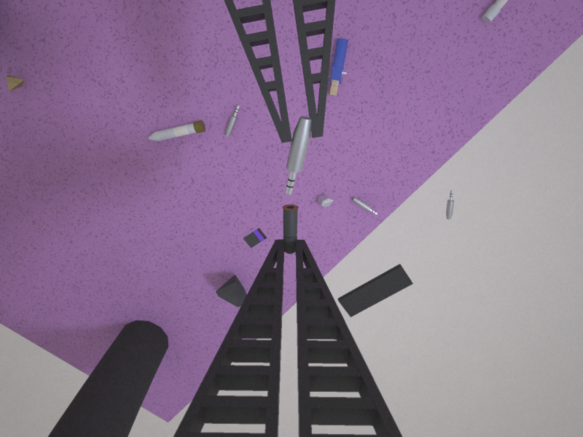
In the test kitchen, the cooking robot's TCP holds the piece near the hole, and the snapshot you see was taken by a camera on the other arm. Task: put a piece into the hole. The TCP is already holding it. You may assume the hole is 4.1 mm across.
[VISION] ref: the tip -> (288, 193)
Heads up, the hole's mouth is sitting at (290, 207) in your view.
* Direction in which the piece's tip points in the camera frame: [-0.20, 0.85, 0.48]
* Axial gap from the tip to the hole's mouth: 7.5 mm
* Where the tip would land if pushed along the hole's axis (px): (288, 207)
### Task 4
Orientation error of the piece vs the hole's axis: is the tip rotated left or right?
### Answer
Left
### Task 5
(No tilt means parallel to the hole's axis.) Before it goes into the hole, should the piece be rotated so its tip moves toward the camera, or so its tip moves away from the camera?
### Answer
It should be rotated so its tip moves toward the camera.
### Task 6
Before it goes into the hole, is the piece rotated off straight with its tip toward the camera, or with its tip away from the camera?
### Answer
It's rotated with its tip away from the camera.
